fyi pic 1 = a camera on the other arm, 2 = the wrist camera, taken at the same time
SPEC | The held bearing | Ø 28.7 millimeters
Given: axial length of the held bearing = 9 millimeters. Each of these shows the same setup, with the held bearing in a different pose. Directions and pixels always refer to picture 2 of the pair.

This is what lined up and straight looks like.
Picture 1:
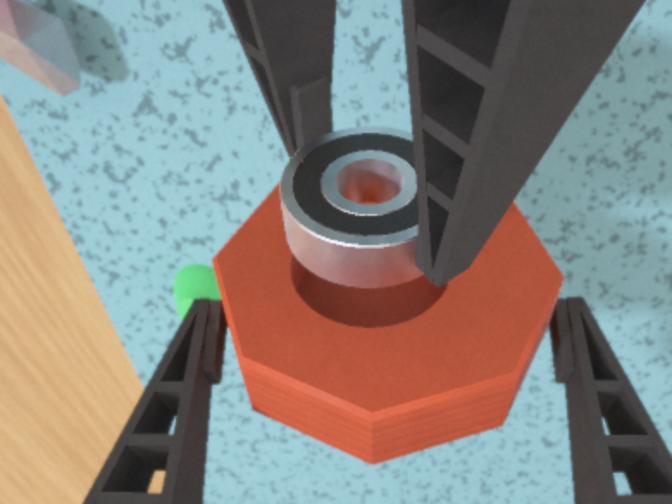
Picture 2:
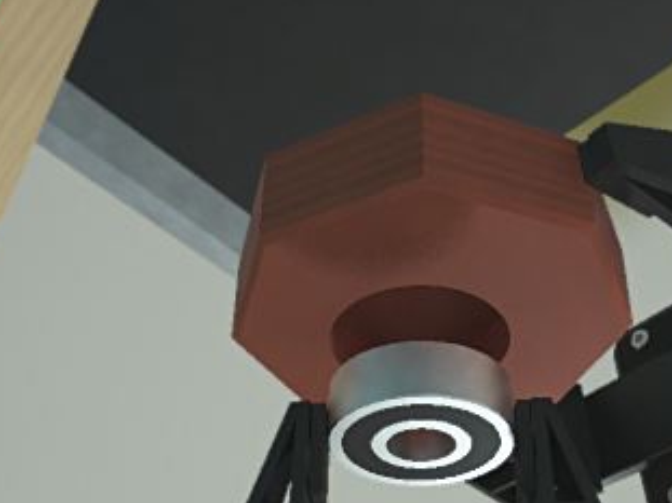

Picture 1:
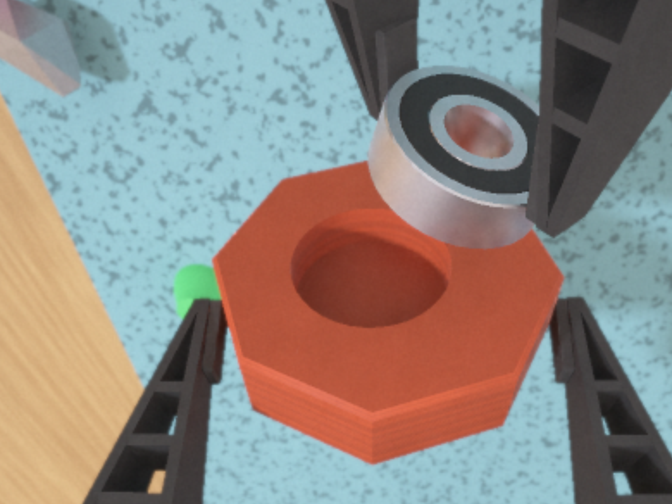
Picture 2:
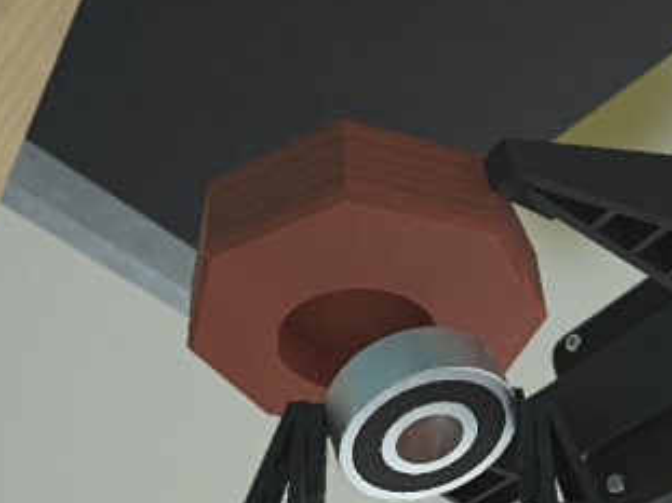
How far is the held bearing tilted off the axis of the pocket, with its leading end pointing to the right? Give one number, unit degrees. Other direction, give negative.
-13
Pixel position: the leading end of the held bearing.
(412, 398)

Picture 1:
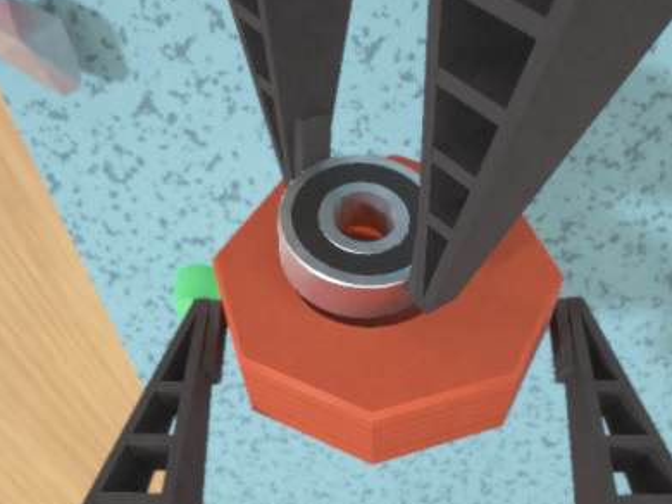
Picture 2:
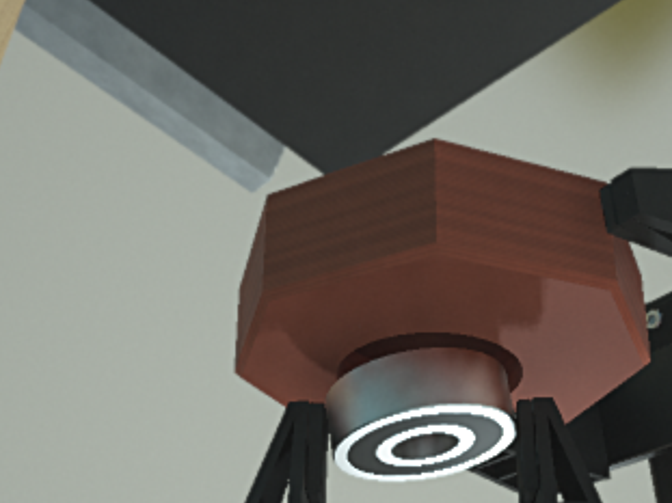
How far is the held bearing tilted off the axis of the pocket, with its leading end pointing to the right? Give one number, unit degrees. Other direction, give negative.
-9
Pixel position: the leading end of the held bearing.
(416, 393)

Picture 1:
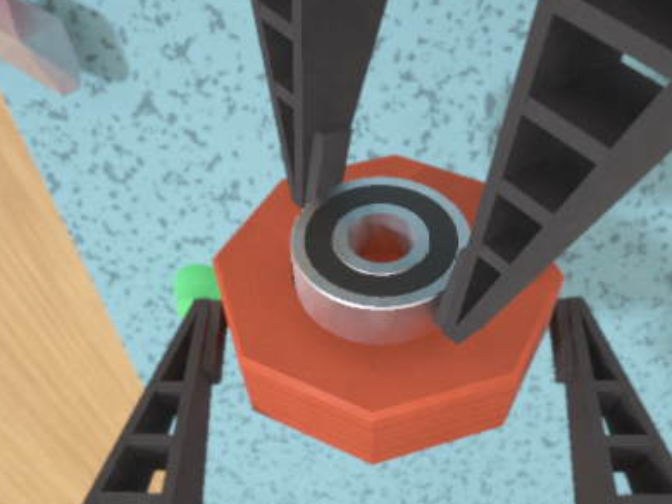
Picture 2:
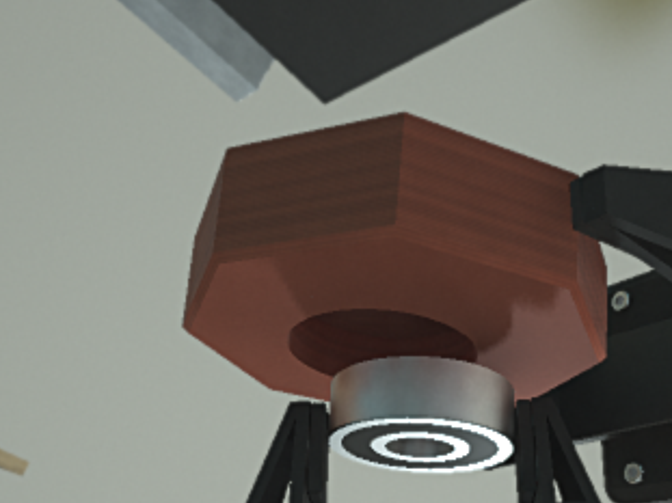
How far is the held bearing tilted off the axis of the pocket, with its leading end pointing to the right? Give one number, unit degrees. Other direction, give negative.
-1
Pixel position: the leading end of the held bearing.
(422, 392)

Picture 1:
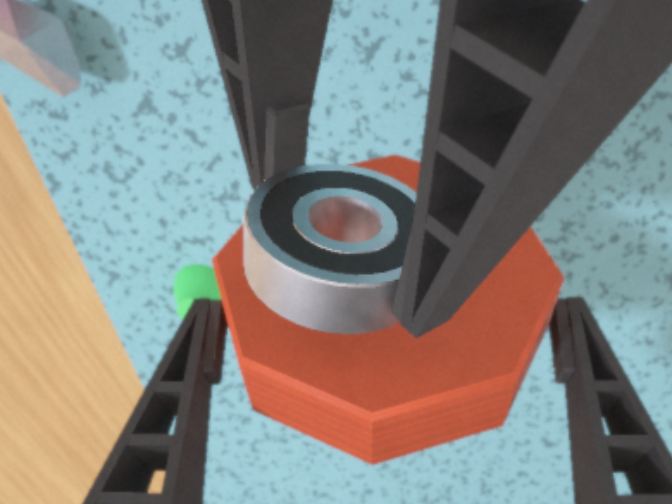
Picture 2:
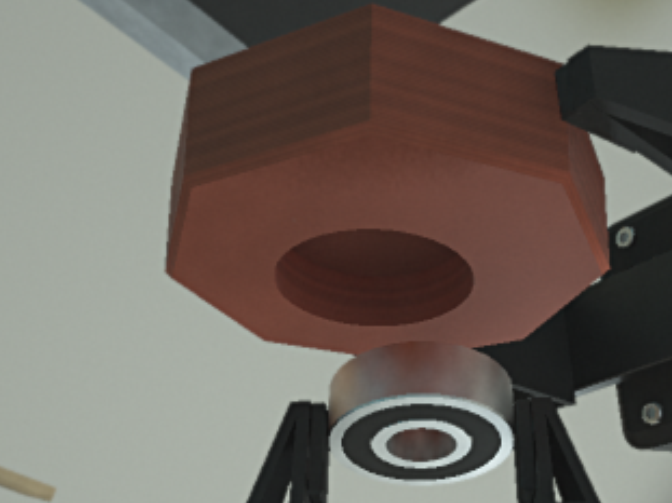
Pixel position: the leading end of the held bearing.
(420, 395)
